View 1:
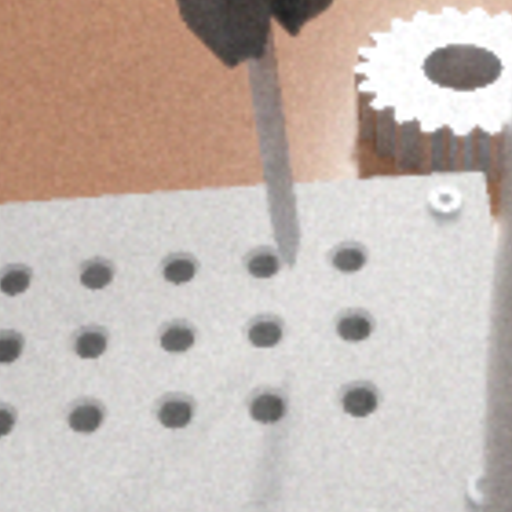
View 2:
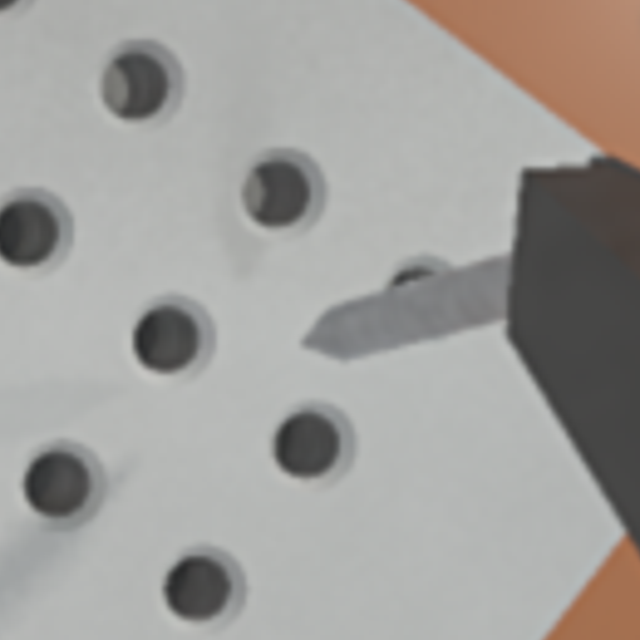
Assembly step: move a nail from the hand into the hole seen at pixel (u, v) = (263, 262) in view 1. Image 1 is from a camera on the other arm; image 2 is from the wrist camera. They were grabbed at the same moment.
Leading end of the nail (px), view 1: (292, 268)
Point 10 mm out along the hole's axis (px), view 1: (256, 207)
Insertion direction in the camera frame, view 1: [0.00, 0.62, 0.78]
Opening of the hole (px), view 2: (280, 194)
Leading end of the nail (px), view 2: (303, 343)
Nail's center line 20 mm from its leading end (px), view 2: (497, 289)
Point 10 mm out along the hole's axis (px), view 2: (352, 192)
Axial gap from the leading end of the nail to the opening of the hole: 7.4 mm
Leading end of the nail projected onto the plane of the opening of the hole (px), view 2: (253, 337)
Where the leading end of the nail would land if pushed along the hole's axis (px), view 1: (296, 308)
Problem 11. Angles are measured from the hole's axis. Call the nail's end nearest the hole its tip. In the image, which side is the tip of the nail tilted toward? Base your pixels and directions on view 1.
Right
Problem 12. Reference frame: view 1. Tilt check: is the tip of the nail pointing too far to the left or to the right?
right
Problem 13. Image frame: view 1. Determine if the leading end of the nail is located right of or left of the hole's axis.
Right
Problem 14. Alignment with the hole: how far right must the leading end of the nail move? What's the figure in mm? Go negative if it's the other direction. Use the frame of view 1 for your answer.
-3.3
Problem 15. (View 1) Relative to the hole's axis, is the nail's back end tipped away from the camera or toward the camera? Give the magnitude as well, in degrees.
Away, 11°
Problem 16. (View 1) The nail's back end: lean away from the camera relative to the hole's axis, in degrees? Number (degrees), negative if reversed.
11
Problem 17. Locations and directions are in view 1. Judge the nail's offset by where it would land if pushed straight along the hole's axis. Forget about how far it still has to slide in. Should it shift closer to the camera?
No
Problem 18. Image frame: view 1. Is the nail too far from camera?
No
